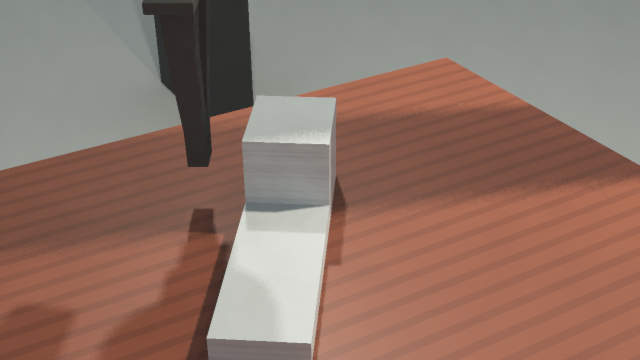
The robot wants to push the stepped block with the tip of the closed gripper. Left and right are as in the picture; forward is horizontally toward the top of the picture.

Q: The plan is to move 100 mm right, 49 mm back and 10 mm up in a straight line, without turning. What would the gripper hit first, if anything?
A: The stepped block
